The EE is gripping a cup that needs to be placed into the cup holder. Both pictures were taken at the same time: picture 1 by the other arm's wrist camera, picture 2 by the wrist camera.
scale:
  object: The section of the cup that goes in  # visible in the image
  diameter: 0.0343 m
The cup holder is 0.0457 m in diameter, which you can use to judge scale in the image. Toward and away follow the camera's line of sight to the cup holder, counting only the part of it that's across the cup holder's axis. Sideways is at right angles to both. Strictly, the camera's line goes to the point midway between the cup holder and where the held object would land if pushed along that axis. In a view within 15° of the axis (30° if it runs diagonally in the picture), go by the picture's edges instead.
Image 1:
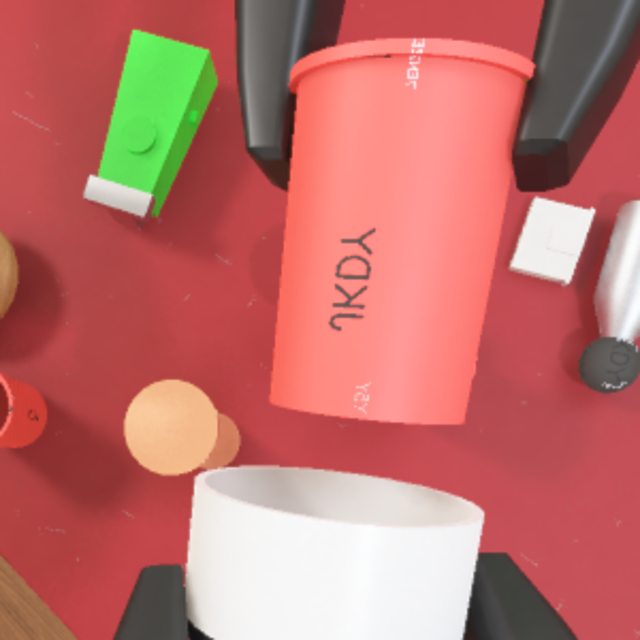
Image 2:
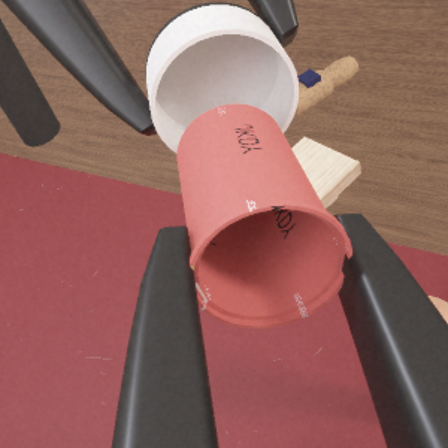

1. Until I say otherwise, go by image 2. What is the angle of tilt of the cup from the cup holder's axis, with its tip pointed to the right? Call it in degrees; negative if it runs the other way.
0
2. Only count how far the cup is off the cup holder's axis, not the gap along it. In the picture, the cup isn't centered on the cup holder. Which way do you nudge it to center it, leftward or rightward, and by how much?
Rightward, 4 mm
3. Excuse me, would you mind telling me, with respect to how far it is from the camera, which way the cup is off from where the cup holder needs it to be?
Too far from the camera
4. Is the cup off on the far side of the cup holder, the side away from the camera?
Yes
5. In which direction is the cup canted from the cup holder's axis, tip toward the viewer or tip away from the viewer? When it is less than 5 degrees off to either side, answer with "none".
none
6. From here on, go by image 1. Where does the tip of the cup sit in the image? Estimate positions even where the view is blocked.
(364,410)
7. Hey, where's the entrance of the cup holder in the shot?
(335,492)
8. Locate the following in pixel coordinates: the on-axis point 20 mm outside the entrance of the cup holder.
(350,376)
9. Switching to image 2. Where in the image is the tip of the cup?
(230,152)
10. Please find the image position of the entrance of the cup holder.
(225,102)
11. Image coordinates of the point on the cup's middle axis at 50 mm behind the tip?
(265,257)
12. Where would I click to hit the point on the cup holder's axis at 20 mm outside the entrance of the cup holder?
(236,132)
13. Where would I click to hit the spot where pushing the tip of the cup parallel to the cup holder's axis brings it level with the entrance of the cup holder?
(223,131)
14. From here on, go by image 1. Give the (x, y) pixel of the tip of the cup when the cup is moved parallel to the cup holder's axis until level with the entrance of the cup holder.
(354,484)
